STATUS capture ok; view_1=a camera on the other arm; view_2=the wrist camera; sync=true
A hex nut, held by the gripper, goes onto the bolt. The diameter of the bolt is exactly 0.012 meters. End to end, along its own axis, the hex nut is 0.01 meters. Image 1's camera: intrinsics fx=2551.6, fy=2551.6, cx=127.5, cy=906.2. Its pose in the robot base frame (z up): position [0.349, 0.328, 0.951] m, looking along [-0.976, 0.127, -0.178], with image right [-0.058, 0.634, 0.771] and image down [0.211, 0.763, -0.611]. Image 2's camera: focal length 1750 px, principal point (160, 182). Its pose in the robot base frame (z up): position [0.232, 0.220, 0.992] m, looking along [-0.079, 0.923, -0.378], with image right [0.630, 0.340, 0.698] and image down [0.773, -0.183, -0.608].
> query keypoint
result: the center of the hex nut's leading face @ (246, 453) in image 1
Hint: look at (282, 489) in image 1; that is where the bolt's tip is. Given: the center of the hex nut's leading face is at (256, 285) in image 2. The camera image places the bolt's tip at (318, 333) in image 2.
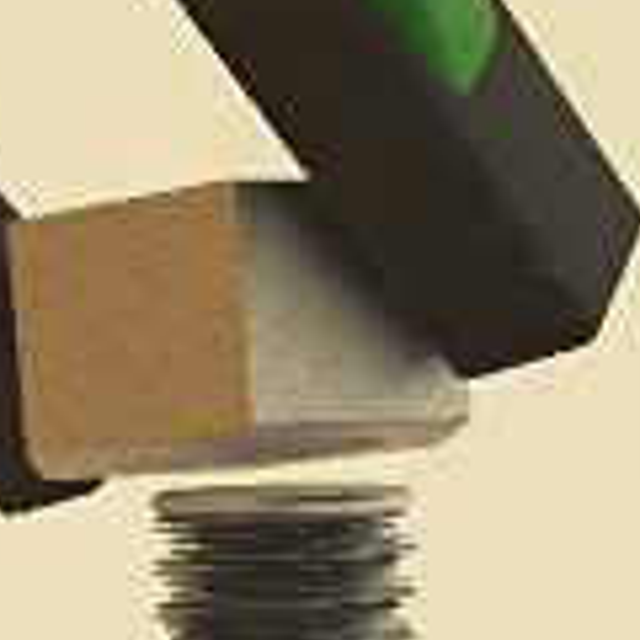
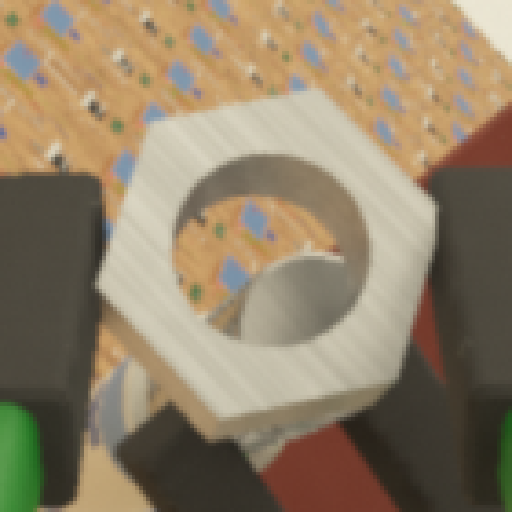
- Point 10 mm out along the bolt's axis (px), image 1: (280, 251)
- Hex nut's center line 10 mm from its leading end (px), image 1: (228, 229)
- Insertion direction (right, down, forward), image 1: [0.02, 0.98, 0.21]
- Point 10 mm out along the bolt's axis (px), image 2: (358, 310)
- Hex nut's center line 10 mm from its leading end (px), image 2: (270, 249)
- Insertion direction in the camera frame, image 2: [-0.16, 0.23, 0.96]
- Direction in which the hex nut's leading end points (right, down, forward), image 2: [-0.04, 0.28, 0.96]
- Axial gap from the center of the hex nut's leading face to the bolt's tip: 1 mm
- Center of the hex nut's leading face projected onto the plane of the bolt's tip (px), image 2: (252, 288)
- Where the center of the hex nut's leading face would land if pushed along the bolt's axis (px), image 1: (246, 484)

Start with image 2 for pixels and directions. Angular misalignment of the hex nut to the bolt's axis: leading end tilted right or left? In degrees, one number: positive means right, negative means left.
7

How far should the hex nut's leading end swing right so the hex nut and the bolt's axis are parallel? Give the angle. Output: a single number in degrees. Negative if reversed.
-7

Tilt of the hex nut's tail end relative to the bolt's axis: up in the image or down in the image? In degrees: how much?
2° up

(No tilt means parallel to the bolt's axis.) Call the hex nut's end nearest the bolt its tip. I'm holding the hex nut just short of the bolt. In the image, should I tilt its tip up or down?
Up

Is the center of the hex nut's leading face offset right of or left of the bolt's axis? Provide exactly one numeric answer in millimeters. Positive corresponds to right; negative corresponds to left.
-5

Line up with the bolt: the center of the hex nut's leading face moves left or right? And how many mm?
5 mm right

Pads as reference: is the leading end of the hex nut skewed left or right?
Left

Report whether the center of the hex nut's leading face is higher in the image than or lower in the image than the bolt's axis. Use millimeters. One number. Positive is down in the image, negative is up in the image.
-3

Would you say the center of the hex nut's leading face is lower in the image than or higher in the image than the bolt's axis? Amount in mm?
3 mm higher

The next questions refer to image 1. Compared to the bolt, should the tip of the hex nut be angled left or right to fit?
Left.
